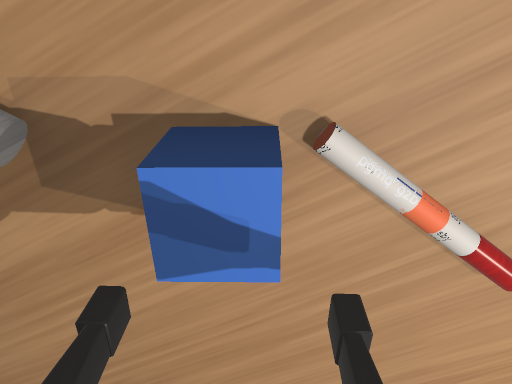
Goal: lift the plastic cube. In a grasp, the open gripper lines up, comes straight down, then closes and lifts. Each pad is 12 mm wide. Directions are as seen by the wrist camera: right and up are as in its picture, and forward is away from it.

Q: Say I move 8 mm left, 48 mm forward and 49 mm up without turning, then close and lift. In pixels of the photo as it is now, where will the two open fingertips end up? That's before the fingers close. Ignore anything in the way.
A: (147, 168) and (290, 172)

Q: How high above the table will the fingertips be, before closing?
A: 15 mm

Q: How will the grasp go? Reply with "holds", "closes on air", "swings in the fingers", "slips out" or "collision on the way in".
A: holds

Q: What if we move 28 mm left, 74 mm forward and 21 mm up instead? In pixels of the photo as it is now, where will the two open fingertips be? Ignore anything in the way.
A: (125, 221) and (249, 225)

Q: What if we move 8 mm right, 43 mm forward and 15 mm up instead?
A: (180, 240) and (328, 245)

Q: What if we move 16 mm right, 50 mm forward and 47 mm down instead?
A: (199, 366) and (340, 371)

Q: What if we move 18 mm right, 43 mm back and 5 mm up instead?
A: (141, 343) and (456, 354)
